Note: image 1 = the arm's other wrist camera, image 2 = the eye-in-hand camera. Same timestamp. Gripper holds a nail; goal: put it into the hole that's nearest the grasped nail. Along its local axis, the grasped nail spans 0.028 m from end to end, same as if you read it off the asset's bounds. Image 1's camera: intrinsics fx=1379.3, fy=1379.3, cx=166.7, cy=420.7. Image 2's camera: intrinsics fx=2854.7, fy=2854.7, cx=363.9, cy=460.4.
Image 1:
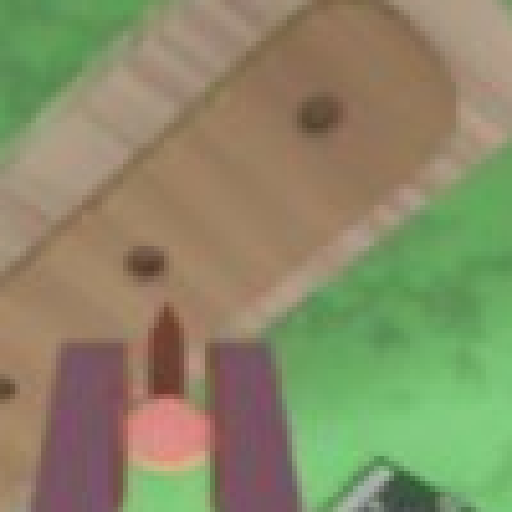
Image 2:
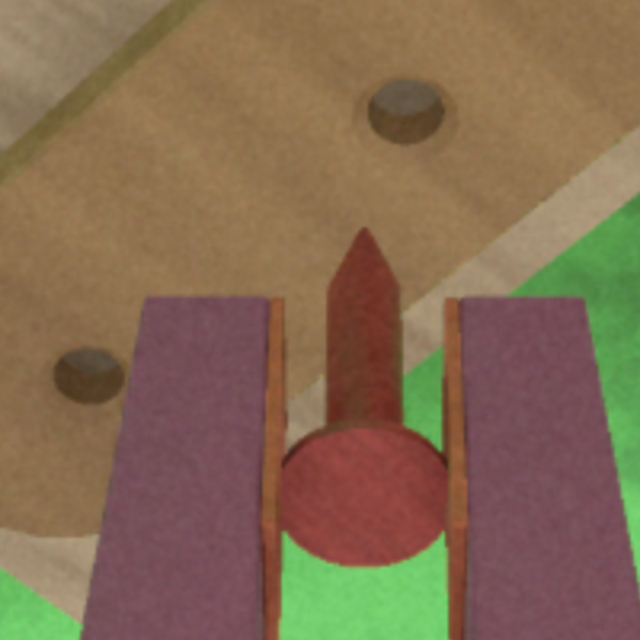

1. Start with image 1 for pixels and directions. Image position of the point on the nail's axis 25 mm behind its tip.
[167, 418]

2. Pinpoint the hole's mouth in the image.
[147, 264]

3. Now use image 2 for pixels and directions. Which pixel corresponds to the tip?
[364, 231]

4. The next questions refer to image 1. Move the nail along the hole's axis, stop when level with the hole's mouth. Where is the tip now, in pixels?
[167, 257]

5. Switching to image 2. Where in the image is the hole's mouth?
[405, 120]

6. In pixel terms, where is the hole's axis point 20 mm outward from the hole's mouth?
[409, 287]

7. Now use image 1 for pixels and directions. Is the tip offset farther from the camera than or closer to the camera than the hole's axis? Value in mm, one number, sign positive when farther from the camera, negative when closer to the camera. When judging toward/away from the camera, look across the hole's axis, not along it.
-1

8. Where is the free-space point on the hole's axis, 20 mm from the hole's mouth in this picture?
[145, 346]

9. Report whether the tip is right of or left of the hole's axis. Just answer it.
right

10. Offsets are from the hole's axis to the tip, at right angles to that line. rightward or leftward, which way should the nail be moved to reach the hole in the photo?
leftward

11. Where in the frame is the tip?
[167, 304]

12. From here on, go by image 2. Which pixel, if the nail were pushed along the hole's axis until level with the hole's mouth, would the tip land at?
[364, 134]

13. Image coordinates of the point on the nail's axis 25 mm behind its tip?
[364, 468]

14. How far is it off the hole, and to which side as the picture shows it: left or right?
3 mm to the left

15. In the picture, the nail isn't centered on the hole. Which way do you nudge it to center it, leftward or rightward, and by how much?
Rightward, 3 mm
